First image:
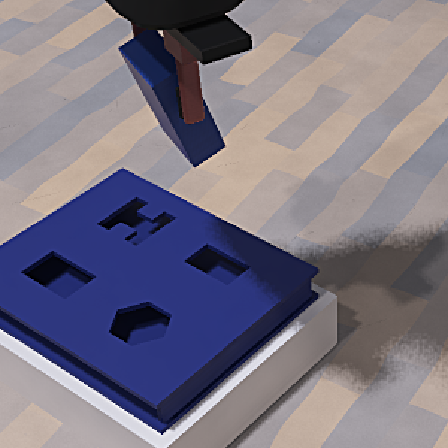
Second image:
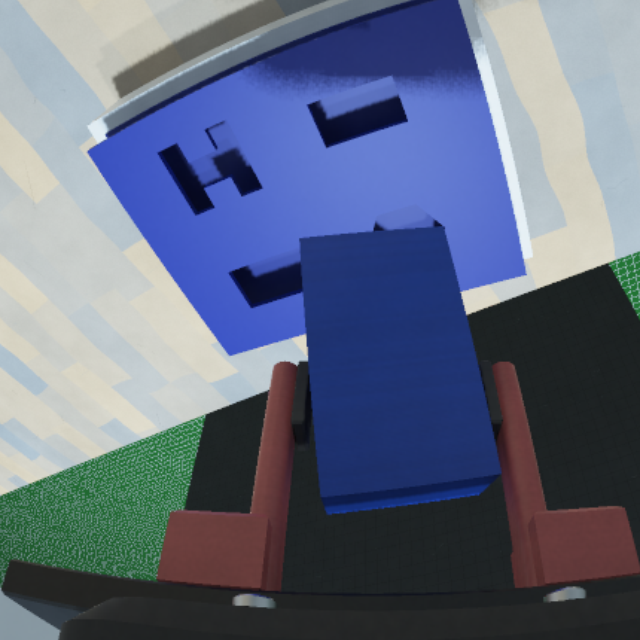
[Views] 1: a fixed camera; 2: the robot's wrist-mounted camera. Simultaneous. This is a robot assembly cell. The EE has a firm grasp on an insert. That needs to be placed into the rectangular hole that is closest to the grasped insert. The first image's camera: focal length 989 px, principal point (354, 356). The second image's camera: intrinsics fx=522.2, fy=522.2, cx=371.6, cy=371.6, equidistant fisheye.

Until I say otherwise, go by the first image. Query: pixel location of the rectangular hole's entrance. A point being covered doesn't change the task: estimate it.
(217, 264)
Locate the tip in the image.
(194, 138)
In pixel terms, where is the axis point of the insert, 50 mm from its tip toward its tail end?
(154, 59)
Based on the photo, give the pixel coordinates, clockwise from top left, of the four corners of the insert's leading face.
(162, 130), (193, 109), (226, 146), (194, 168)
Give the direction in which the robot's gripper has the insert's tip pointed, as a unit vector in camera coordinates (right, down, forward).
[0.19, 0.45, 0.87]
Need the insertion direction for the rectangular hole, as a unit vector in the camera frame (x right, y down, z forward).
[-0.02, 0.69, 0.72]
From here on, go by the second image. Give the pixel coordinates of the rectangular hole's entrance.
(357, 112)
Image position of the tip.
(371, 256)
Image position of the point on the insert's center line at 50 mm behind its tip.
(406, 484)
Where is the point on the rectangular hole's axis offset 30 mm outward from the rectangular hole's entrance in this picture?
(356, 143)
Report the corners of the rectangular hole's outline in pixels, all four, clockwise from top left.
(306, 104), (391, 75), (408, 121), (326, 148)
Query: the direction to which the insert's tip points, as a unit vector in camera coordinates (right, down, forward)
[-0.13, -0.90, 0.41]
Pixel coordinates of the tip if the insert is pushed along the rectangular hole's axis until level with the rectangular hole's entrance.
(369, 128)
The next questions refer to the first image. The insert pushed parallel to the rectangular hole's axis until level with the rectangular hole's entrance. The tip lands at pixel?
(210, 272)
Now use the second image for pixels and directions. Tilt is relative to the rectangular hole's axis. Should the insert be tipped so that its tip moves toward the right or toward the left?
Its tip should move toward the right.
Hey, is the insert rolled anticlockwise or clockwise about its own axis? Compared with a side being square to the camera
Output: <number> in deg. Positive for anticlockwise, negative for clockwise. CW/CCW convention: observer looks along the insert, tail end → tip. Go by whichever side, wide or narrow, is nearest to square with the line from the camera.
-7
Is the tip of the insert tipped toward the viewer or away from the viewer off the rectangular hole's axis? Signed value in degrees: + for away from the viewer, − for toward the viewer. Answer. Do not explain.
-19
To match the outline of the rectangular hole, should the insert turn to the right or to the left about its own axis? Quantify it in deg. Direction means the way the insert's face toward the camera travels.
left, 20°
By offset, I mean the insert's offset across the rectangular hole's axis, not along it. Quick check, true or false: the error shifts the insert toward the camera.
False
